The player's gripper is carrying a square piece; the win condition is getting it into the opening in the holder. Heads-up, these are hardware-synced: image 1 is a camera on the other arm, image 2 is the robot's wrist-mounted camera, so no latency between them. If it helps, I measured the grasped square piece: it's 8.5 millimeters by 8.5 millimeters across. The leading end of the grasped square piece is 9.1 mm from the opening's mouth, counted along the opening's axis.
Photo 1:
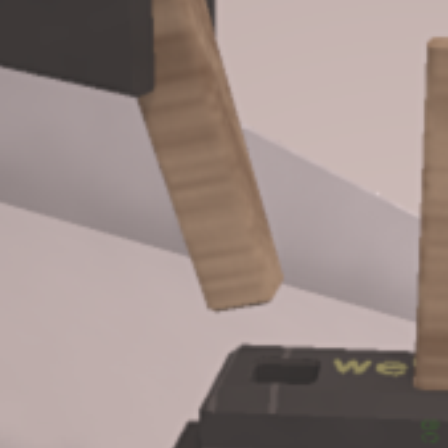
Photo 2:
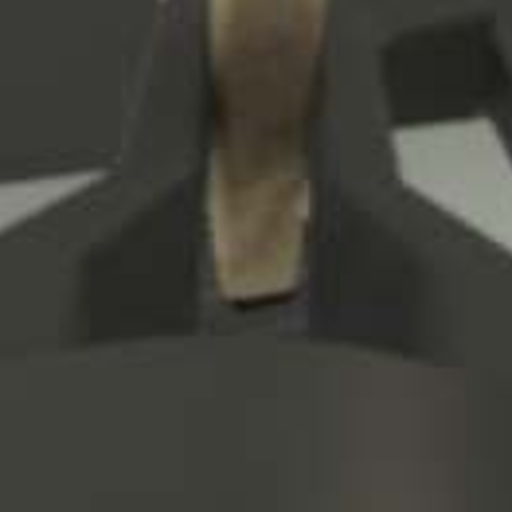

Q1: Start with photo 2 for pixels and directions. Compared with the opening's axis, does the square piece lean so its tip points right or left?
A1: Left

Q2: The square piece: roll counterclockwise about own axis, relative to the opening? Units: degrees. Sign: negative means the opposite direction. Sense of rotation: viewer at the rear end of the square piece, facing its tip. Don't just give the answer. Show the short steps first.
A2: Across its tip, its midline runs from (223, 267) to (285, 258)
Matched to the opening, that would run from (224, 269) to (285, 256)
So it's rolled about 4° clockwise
Answer: -4

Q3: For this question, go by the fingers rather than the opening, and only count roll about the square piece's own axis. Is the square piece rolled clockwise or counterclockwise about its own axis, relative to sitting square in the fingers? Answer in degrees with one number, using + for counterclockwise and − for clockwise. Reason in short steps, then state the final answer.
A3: Across its tip, its midline runs from (223, 267) to (285, 258)
Square in the fingers, that would run from (223, 261) to (286, 264)
So it's rolled about 12° counterclockwise
Answer: 12

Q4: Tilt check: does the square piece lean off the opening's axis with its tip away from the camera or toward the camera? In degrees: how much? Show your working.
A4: If it were straight, the square piece would be seen about 38° from end-on
It's seen about 26° from end-on
Its rear end leans 38 - 26 = 12° toward the camera, so its tip points away from the camera
Answer: 12 deg away

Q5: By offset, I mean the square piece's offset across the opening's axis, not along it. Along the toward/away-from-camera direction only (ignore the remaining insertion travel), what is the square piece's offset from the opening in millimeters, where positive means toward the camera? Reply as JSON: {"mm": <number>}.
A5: {"mm": 4.4}

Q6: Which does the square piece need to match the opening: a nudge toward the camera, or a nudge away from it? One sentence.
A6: It needs a nudge away from the camera.
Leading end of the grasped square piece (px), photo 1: (247, 296)
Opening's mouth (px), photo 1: (284, 370)
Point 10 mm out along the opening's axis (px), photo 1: (281, 293)
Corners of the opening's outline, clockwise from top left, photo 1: (256, 356), (322, 359), (315, 385), (244, 382)
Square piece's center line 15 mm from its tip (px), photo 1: (208, 171)
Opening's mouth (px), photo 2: (260, 279)
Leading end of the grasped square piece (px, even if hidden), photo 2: (254, 263)
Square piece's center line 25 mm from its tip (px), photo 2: (259, 154)
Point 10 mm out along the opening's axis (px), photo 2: (253, 228)
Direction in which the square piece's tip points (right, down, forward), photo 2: [-0.03, 0.53, 0.85]
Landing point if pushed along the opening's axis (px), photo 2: (261, 308)
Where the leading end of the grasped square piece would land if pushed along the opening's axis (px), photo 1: (251, 366)

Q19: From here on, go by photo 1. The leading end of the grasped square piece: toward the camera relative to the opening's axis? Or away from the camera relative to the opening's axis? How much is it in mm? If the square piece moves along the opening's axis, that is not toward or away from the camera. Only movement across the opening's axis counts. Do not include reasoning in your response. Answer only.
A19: 1.7 mm away

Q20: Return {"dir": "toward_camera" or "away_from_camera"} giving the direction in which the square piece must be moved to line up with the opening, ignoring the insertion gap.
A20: {"dir": "toward_camera"}
